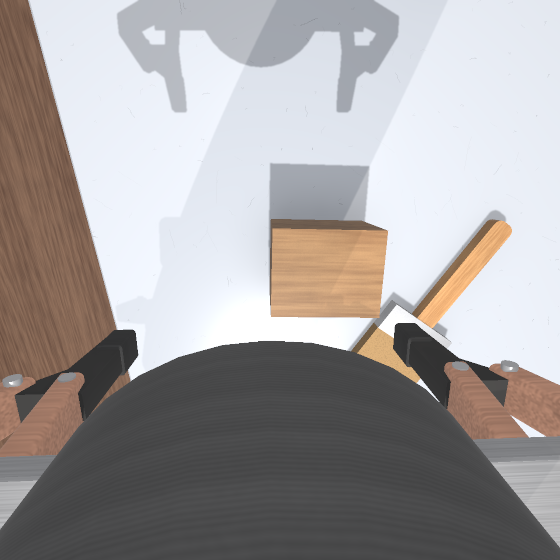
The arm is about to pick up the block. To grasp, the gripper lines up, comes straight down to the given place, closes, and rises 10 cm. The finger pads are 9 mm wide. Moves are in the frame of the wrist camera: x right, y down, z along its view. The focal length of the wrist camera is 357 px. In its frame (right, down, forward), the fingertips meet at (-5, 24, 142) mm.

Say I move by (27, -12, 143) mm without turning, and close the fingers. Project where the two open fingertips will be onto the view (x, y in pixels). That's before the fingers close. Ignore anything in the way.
(243, 295) and (370, 293)

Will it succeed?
Yes.
